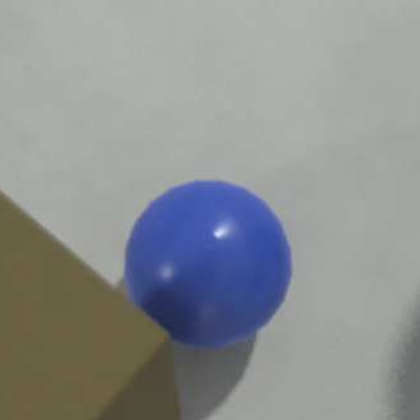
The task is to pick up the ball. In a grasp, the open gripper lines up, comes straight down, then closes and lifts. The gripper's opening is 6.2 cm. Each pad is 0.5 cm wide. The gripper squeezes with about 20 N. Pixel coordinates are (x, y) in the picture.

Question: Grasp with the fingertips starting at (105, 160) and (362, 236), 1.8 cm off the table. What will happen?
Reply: A finger catches its edge, and pushes it aside.
